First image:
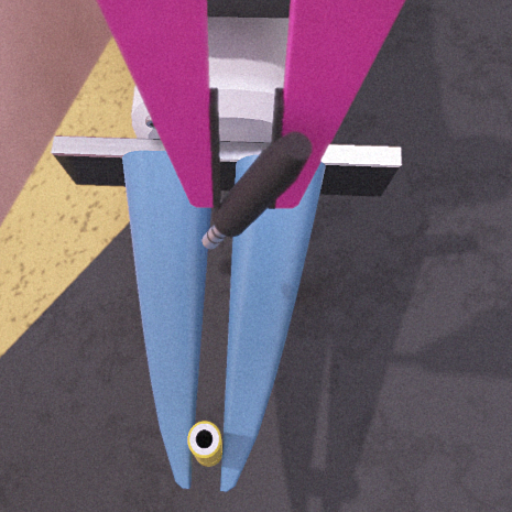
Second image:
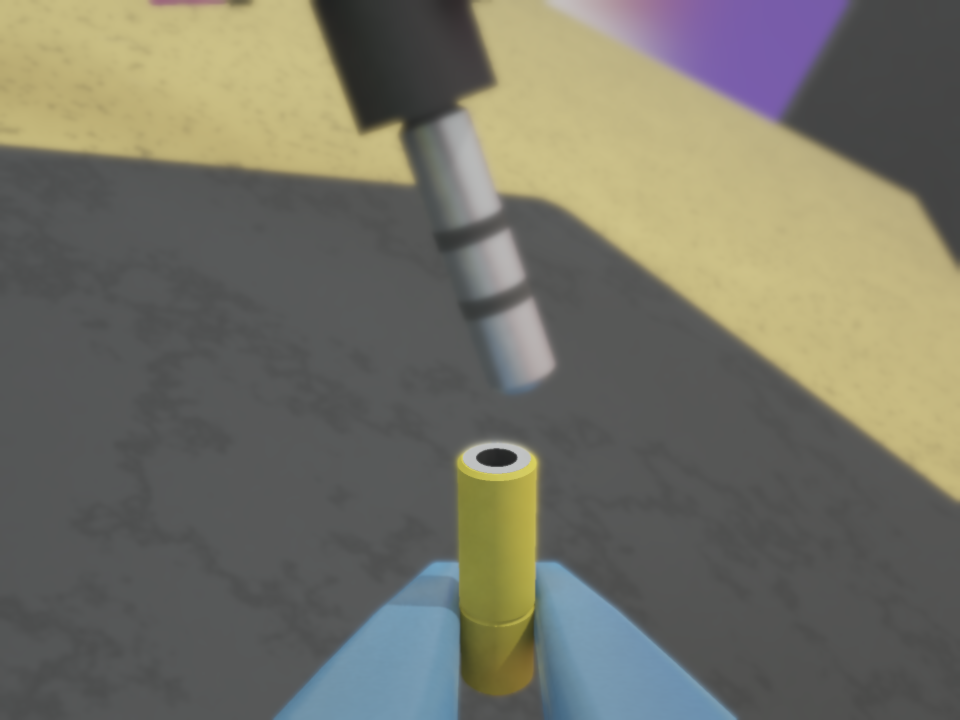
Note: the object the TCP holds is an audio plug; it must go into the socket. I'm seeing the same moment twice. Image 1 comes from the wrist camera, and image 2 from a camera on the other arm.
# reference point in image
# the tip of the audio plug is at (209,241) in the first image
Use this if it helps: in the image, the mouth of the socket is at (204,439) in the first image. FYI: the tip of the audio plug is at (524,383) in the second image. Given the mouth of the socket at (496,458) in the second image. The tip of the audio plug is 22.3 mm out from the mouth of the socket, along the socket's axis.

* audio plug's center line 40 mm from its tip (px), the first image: (283,161)
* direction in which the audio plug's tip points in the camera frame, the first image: [-0.29, 0.39, 0.87]
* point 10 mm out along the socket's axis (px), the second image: (496,354)
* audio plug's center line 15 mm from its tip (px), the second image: (421,89)
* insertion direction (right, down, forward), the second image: [0.01, 0.93, 0.38]
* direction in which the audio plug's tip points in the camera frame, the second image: [0.33, 0.90, 0.27]
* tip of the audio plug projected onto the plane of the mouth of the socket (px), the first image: (213,280)
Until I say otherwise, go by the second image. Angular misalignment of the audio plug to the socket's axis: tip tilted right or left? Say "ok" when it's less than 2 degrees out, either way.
right
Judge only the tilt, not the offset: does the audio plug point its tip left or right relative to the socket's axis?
right
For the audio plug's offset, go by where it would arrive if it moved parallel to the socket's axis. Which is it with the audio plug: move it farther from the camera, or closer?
Move it farther from the camera, 36 mm.
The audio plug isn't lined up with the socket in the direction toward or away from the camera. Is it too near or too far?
Too near
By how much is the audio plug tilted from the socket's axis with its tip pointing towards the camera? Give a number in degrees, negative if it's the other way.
4.7
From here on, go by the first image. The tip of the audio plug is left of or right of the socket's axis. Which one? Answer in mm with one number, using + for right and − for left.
2
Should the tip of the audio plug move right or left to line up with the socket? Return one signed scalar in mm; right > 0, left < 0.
-2
